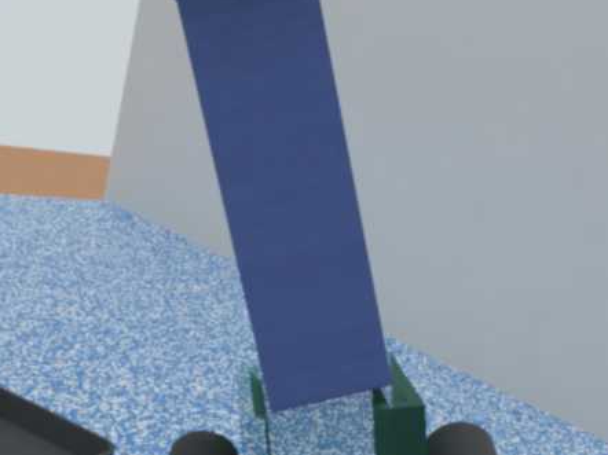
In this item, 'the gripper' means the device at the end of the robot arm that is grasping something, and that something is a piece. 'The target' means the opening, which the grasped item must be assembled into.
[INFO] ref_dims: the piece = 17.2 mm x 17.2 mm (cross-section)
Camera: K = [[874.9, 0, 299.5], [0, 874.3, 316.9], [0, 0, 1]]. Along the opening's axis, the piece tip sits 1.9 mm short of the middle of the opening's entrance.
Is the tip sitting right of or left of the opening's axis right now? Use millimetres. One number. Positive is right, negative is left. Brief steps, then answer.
Tip at (324, 380), opening at (322, 383)
Gap along the axis ≈ 1.9 mm
Pushed straight in, it lands at (325, 392)
Its miss has a component of 2.6 px right
Scale that way ≈ 6.69 px/mm
Offset = 2.6 / 6.69 = 0.4 mm
=> 0.4
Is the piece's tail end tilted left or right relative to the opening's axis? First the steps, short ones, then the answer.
Tip at (324, 380)
50 mm back along its center line: (250, 29)
If it were straight, that would be at (303, 22)
The difference has a component of 52.7 px left
At about 7.59 px/mm, that's 52.7 / 7.59 = 6.9 mm
Its tail end leans asin(6.9 / 50) = 8° that way, so its tip points right
=> left
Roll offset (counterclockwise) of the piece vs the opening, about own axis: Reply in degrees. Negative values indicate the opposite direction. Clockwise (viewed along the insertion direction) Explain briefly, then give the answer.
Across its tip, its midline runs from (267, 393) to (381, 367)
Matched to the opening, that would run from (267, 393) to (381, 367)
So it's rolled about 0°
=> 0
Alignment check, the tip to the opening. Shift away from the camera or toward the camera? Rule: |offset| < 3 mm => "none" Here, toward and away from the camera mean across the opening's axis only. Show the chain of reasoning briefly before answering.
Tip at (324, 380), opening at (322, 383)
Gap along the axis ≈ 1.9 mm
Pushed straight in, it lands at (325, 392)
Its miss has a component of 9.7 px toward the camera
Scale that way ≈ 2.29 px/mm
Offset = 9.7 / 2.29 = 4.2 mm
=> away
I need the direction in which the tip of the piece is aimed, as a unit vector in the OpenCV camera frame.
[0.20, 0.94, 0.26]
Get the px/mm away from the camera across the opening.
2.2
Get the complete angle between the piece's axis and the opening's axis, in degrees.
8 degrees
